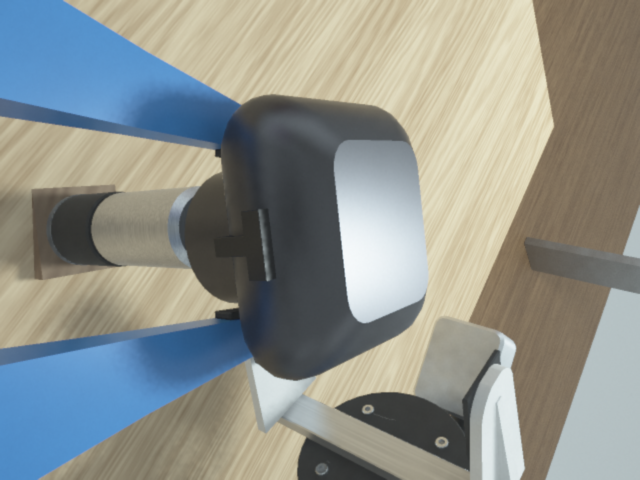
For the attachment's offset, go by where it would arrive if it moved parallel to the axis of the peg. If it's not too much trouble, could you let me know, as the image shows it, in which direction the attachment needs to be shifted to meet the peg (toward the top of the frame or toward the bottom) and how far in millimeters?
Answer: Toward the top of the frame, 2 mm

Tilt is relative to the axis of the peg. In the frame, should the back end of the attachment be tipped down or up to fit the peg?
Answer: down

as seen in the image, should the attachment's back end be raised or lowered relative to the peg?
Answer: it should be lowered.

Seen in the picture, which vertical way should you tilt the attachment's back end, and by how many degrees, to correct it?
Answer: Down, 3°
